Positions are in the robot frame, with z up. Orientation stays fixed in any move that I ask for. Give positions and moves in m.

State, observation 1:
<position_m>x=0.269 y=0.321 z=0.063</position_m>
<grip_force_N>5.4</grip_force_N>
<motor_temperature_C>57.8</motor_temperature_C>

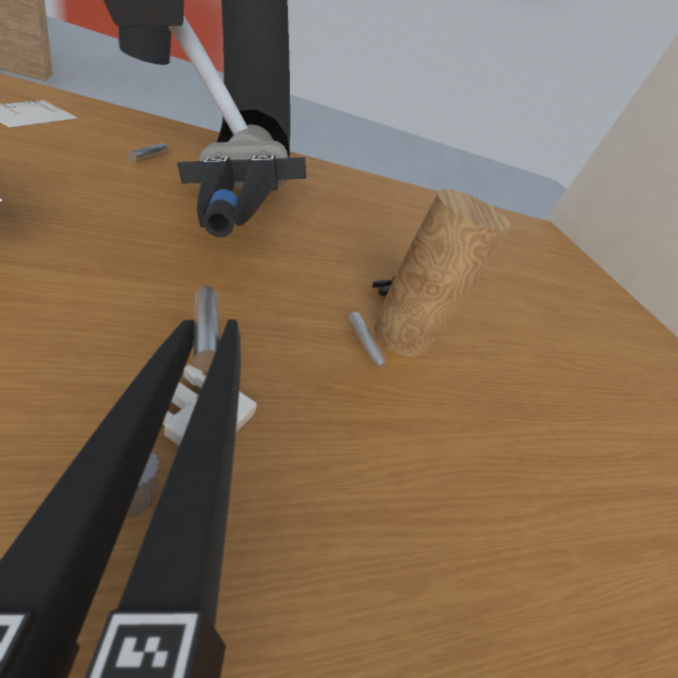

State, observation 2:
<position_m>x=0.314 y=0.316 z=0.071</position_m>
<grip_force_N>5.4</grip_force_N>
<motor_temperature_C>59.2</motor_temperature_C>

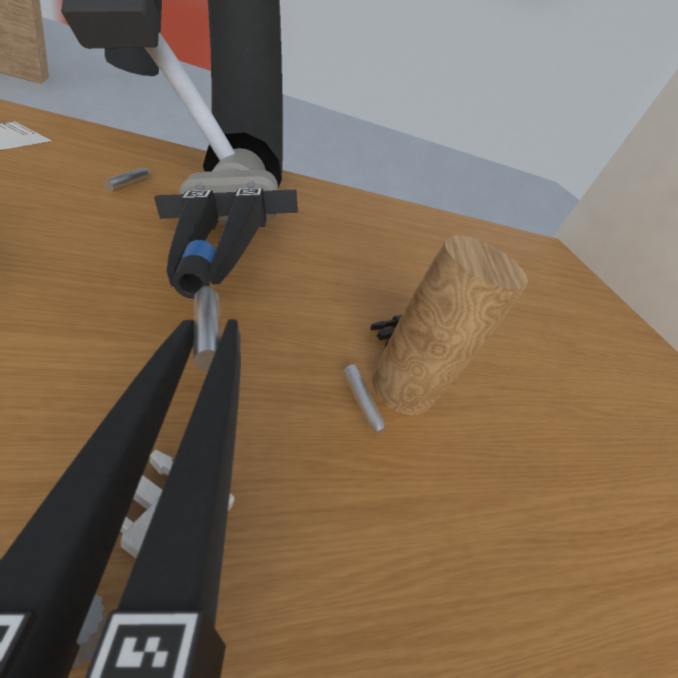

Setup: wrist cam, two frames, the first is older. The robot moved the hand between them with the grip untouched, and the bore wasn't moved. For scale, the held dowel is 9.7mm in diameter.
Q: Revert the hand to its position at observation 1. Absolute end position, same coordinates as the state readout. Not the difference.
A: x=0.269 y=0.321 z=0.063
